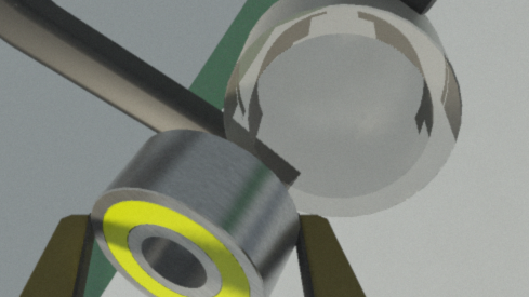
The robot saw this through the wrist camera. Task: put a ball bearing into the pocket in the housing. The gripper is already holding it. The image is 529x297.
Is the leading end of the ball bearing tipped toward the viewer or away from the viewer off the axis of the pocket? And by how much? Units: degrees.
16° toward
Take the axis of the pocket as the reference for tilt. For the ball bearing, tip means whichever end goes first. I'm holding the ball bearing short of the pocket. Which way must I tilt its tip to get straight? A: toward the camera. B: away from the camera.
B
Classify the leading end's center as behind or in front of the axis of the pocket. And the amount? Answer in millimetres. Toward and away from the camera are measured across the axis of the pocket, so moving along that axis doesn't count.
16.7 mm behind
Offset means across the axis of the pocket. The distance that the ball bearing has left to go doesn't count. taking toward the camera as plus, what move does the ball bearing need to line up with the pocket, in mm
+16.7 mm
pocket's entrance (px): (337, 122)
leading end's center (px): (214, 201)
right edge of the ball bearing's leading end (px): (298, 237)
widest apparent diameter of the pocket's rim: 185 px
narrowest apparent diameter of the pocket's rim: 164 px
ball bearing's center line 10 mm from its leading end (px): (191, 235)
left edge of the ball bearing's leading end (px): (136, 168)
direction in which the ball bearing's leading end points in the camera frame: [0.45, -0.64, 0.62]
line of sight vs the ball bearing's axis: 54°
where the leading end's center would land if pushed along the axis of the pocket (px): (225, 168)
